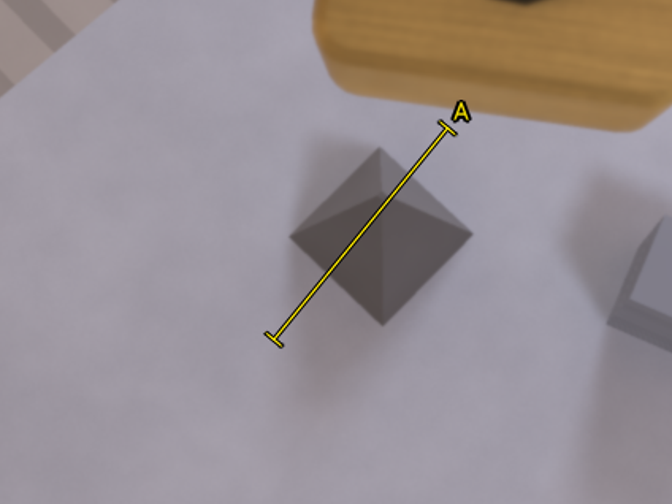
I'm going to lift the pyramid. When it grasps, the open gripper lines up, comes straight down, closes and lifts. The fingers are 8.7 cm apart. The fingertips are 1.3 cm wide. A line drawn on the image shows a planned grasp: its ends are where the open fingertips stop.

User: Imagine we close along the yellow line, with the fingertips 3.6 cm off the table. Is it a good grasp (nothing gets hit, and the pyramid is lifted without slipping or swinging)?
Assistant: Yes
